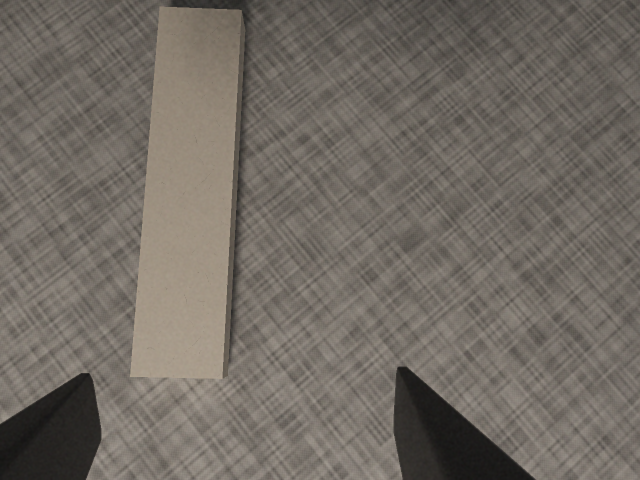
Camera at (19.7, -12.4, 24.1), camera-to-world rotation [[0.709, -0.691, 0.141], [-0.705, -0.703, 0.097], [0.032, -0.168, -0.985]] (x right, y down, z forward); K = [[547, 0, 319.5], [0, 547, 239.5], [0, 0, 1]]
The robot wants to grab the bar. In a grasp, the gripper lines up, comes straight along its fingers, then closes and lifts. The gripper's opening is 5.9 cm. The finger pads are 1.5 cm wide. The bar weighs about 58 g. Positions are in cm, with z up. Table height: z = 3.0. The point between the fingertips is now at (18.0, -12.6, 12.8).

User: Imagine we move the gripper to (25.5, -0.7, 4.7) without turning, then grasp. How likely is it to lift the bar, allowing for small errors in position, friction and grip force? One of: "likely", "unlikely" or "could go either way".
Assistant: could go either way

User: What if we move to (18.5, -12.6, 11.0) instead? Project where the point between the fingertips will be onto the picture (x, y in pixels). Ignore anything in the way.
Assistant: (270, 373)

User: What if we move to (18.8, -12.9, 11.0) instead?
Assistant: (289, 378)

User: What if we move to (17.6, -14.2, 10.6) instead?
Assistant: (293, 452)

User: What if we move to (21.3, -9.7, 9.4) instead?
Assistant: (276, 220)

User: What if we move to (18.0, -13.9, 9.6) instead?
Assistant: (294, 423)

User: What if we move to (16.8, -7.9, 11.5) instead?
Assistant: (70, 284)

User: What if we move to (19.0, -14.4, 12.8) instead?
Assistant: (346, 430)
